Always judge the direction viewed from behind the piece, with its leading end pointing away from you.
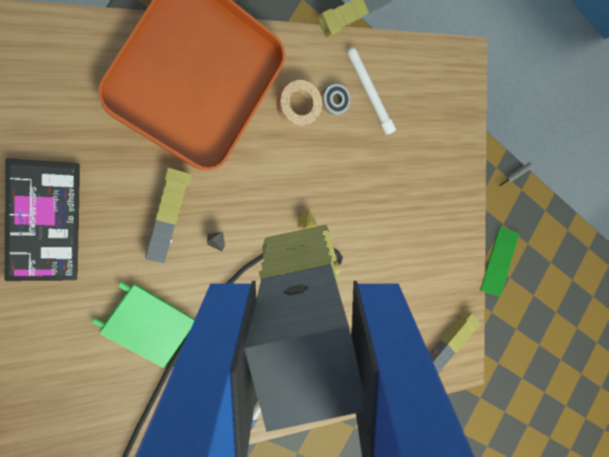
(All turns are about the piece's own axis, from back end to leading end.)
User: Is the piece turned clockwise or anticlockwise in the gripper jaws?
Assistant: Anticlockwise
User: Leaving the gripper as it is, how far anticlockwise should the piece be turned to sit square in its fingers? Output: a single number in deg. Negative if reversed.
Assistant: -12
